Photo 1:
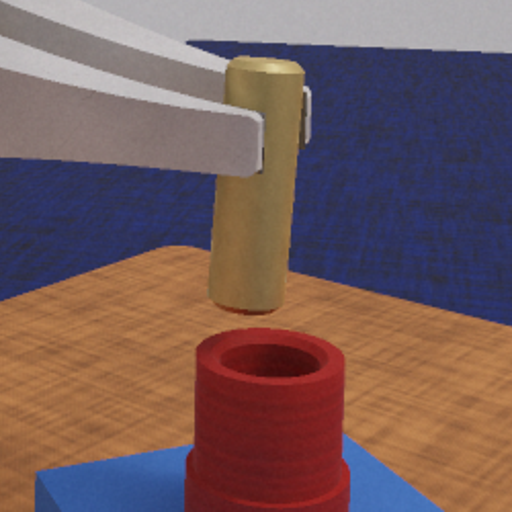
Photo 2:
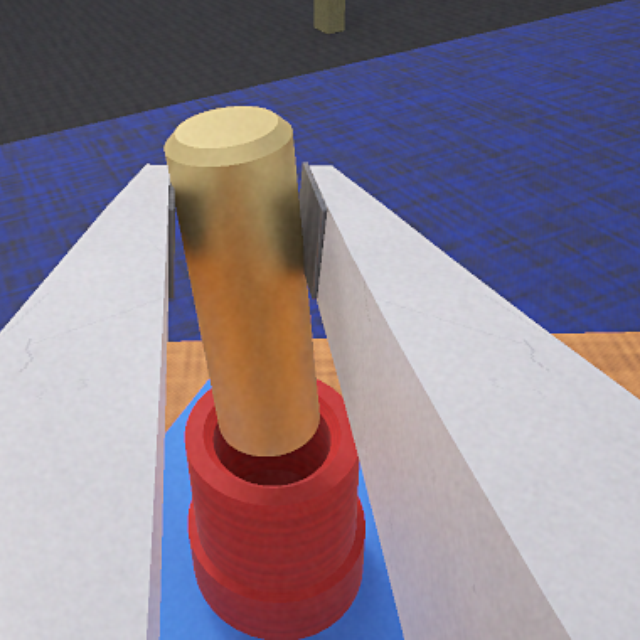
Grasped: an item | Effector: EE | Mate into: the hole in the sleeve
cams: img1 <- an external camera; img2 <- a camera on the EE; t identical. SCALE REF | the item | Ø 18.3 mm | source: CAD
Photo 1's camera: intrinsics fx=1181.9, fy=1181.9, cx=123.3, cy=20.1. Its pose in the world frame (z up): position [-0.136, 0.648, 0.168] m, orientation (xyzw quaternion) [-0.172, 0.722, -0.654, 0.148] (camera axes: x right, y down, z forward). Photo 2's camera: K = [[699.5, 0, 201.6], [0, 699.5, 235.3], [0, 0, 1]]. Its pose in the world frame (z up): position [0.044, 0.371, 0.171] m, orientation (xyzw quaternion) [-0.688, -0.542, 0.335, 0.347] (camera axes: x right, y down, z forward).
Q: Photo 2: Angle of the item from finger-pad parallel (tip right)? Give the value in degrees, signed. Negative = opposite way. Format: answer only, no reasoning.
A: 10.0
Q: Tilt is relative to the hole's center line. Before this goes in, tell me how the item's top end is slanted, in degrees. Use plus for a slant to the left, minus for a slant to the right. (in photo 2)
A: +4.1°
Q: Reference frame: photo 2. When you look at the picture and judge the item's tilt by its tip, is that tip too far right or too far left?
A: The tip is too far right.
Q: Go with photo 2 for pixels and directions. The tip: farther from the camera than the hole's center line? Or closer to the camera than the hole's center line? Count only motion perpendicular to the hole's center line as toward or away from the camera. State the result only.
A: Closer
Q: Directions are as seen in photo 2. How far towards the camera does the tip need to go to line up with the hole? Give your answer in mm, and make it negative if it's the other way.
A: -7
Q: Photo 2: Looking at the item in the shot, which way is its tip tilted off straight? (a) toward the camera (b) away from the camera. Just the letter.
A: a
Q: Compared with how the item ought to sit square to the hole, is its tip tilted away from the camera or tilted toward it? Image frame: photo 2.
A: Toward it
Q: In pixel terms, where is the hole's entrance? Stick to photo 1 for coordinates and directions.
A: [269, 354]
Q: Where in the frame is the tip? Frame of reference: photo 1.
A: [244, 305]
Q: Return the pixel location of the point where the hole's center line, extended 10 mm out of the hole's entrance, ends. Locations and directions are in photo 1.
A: [270, 312]
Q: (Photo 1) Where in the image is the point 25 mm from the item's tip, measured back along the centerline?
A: [253, 201]
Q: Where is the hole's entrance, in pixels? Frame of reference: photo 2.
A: [271, 430]
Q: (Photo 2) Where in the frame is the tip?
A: [269, 424]
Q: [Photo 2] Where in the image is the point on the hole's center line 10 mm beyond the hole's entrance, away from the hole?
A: [269, 394]
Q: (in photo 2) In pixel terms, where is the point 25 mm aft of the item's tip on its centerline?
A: [253, 315]
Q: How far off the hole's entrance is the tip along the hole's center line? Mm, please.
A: 10 mm
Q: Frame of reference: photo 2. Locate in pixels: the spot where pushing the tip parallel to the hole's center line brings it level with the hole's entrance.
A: [271, 460]
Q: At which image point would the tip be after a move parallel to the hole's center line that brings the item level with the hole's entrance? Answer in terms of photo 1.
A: [243, 346]
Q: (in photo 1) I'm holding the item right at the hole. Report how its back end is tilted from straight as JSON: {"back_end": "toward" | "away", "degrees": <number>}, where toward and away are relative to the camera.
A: {"back_end": "away", "degrees": 2.6}
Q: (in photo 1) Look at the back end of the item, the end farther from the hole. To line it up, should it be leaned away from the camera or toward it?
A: Toward it
